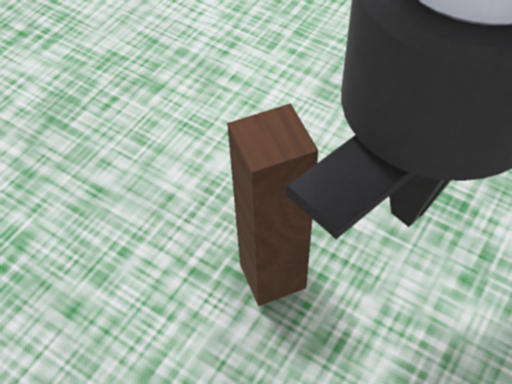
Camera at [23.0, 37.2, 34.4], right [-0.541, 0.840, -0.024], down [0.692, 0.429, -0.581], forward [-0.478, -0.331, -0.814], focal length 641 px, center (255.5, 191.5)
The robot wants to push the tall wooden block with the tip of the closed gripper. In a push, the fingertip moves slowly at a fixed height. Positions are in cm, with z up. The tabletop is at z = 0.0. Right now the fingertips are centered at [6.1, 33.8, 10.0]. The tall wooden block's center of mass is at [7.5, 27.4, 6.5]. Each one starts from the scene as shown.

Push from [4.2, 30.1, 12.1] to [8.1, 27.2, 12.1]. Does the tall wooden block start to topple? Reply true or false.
true

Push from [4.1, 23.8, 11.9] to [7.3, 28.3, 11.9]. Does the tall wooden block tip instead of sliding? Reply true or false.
true
